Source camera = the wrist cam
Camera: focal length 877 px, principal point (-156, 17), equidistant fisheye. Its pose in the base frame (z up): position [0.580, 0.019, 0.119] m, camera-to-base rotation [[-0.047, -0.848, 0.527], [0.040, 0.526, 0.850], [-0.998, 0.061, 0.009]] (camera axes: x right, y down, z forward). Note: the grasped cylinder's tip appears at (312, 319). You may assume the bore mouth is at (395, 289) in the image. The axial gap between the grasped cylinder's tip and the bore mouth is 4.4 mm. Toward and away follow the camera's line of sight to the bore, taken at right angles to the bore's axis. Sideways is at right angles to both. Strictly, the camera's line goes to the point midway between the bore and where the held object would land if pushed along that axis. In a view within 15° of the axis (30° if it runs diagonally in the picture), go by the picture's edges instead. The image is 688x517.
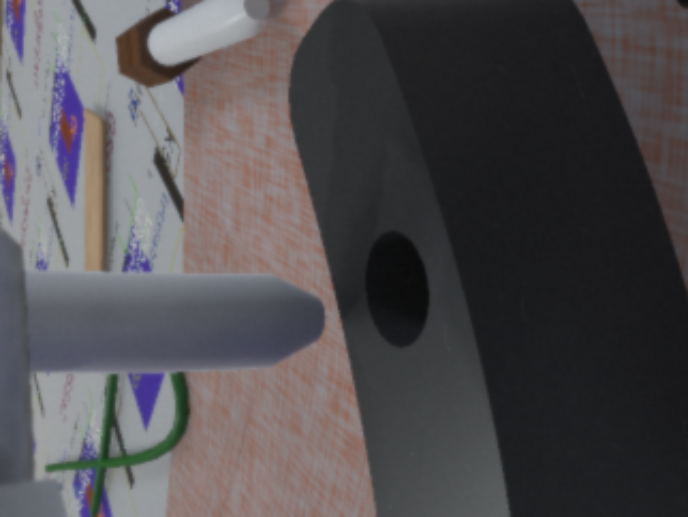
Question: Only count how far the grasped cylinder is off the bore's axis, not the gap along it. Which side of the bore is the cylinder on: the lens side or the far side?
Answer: the far side
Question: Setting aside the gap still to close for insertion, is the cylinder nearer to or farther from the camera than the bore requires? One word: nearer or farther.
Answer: farther
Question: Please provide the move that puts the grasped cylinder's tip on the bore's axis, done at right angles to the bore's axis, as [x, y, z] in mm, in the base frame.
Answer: [-1.2, -19.1, 0.0]
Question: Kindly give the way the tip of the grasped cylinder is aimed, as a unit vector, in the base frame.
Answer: [-0.11, 0.12, -0.99]
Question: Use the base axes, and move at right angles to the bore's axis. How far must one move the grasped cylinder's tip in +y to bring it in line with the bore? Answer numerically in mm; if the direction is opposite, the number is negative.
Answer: -19.1
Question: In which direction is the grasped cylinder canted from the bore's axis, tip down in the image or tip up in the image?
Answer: Down
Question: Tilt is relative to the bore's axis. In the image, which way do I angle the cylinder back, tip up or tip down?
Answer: Tip up
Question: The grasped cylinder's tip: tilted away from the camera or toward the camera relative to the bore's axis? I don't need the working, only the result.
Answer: Away
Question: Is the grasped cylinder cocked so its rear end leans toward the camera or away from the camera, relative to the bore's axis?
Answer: Toward
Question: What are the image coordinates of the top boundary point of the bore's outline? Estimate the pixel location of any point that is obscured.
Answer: (386, 231)
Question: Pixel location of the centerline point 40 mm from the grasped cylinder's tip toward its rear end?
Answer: (79, 322)
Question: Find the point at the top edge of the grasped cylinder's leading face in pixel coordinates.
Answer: (311, 295)
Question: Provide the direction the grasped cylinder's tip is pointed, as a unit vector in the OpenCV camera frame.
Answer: [1.00, 0.09, 0.03]
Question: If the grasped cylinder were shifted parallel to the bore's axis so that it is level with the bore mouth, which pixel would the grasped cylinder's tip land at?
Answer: (334, 314)
